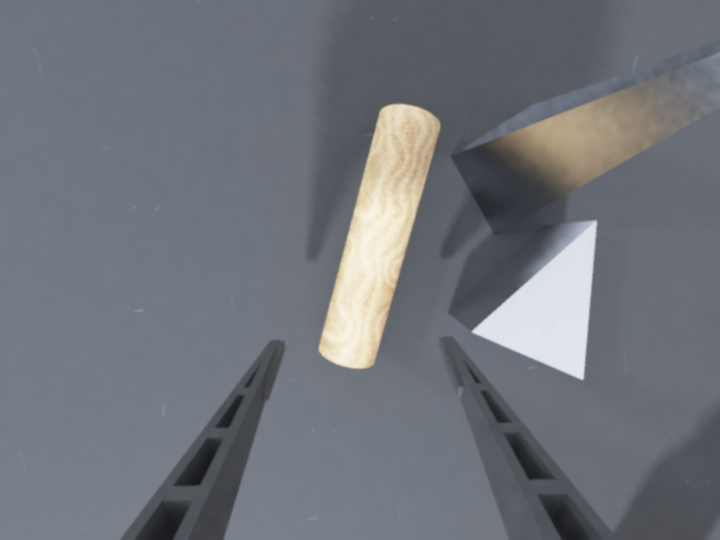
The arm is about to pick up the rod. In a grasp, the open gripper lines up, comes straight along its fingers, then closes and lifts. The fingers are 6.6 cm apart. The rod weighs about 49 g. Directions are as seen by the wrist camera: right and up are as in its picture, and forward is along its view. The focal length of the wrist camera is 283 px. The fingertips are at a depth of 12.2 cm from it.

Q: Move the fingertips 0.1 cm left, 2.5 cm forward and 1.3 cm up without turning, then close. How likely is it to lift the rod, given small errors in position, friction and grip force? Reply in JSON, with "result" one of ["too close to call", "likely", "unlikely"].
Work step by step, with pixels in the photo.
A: Open fingertips: (296, 305) and (423, 303)
Their height above the table: 1.2 cm
Way in: clear.
The fingers overlap it by 1.9 cm from their tips.
Width at the pads: 3.1 cm
Once gripped, the pads press on it about 15° from head-on.
Weight: about 49 g
Center of mass: (376, 242)
The pads can hold that.
Answer: {"result": "likely"}

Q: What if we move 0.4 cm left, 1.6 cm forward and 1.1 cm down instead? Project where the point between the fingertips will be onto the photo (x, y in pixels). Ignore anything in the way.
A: (353, 357)

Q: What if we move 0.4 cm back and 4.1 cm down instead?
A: (361, 444)

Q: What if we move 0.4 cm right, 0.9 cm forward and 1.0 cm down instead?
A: (369, 360)

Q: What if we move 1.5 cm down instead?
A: (361, 378)

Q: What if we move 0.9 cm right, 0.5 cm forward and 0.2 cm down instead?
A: (380, 343)

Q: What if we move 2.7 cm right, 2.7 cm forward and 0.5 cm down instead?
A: (413, 338)
